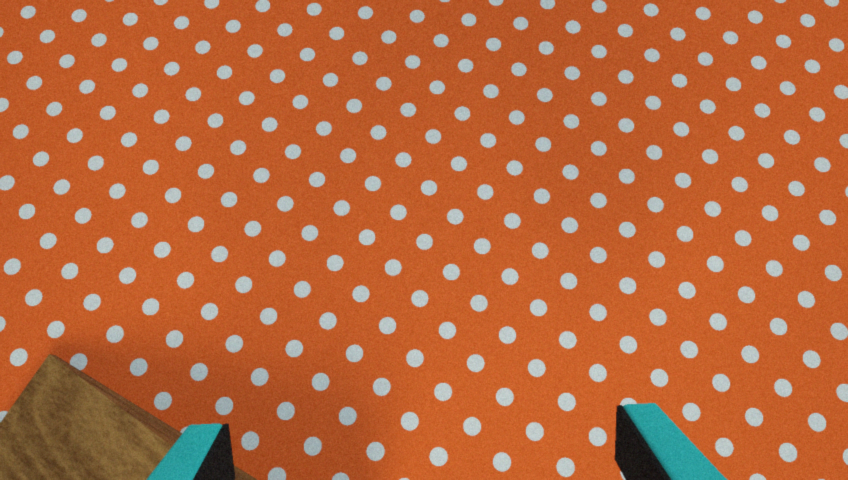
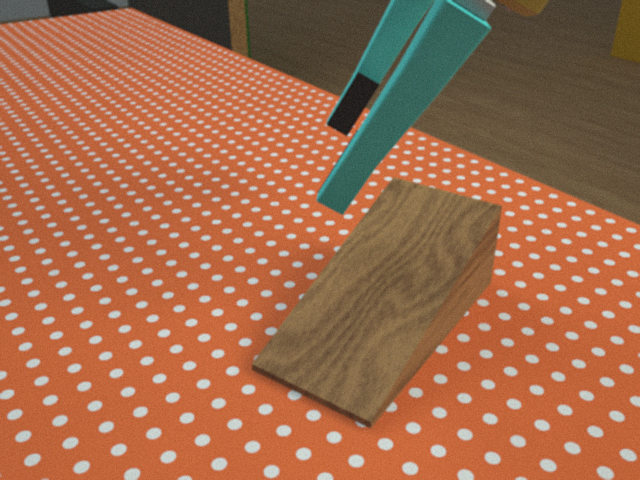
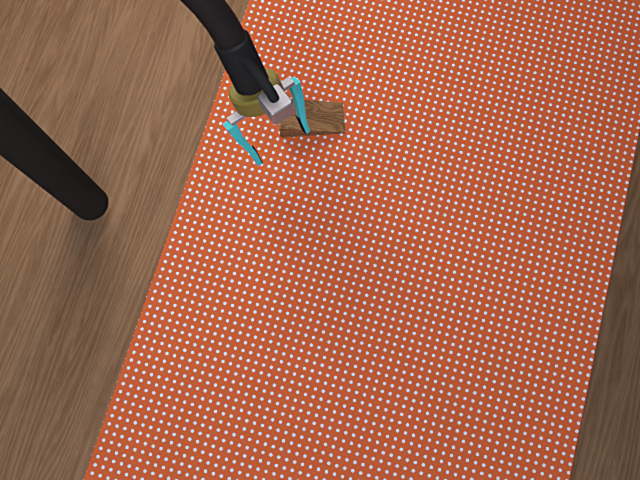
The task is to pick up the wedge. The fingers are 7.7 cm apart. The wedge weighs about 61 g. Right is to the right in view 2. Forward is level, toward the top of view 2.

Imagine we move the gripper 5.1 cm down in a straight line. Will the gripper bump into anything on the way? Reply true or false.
true
